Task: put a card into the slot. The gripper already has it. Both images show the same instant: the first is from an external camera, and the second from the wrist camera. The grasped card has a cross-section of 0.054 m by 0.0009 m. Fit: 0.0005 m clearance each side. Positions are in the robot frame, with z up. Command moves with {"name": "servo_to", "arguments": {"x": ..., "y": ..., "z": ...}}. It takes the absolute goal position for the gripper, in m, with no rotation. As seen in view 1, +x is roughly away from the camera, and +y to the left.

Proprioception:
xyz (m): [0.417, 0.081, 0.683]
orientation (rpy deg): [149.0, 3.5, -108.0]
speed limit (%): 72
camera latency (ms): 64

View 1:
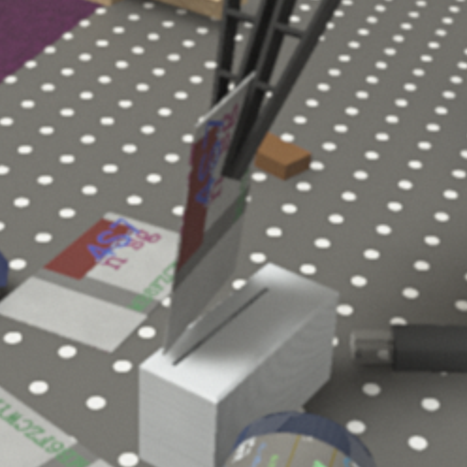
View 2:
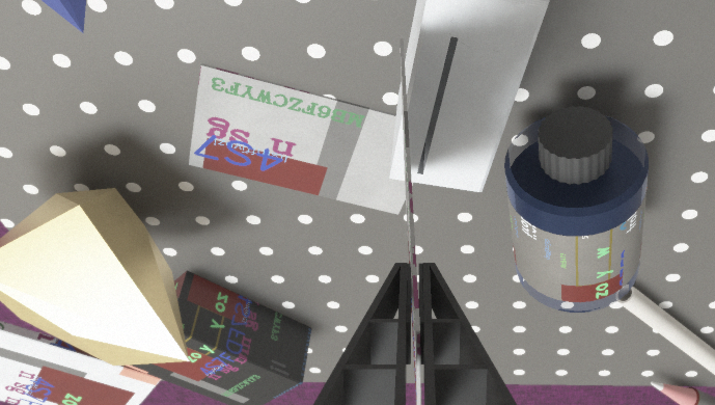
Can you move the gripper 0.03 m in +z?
{"name": "servo_to", "arguments": {"x": 0.417, "y": 0.081, "z": 0.713}}

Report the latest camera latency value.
64 ms
